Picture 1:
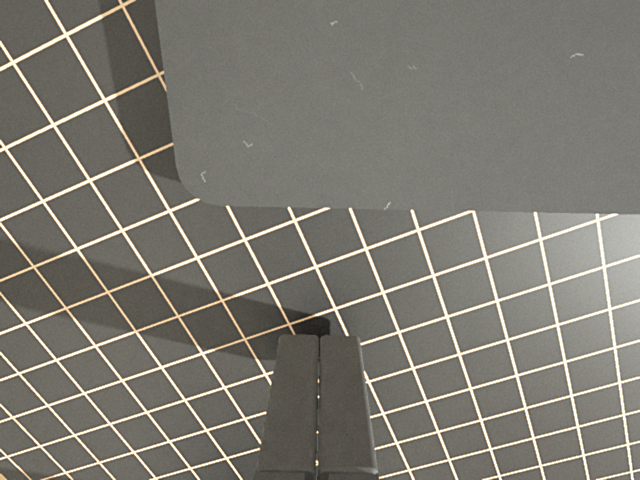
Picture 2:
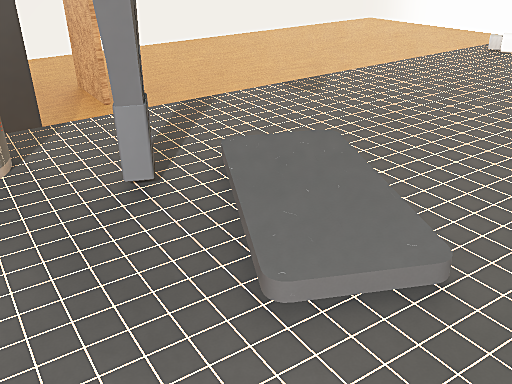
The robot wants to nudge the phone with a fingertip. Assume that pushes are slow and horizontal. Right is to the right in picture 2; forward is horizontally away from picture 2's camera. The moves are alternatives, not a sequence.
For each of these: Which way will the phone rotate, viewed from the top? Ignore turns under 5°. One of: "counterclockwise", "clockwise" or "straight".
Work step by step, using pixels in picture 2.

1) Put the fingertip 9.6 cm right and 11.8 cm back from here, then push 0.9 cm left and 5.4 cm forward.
Center of mass: (310, 191)
Path: (399, 338) to (337, 238)
The line of the push goes through the center of mass.
That leaves almost no lever to turn it.
Answer: straight

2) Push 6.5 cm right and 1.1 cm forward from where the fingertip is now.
Center of mass: (310, 191)
Path: (140, 172) to (273, 160)
Looking along the push, its line passes 3.8 cm left of the center of mass.
Pushing on the left turns it clockwise.
Answer: clockwise

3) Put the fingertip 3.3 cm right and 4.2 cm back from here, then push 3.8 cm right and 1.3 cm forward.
Center of mass: (310, 191)
Path: (199, 212) to (290, 196)
Looking along the push, its line passes 0.1 cm right of the center of mass.
That leaves almost no lever to turn it.
Answer: straight

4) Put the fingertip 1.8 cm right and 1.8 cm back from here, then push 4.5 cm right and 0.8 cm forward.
Center of mass: (310, 191)
Path: (172, 187) to (270, 178)
Looking along the push, its line passes 1.7 cm left of the center of mass.
Pushing on the left turns it clockwise.
Answer: clockwise

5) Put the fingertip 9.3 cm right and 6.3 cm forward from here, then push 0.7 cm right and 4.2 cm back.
Center of mass: (310, 191)
Path: (316, 126) to (338, 151)
Looking along the push, its line passes 2.7 cm left of the center of mass.
Pushing on the left turns it clockwise.
Answer: clockwise
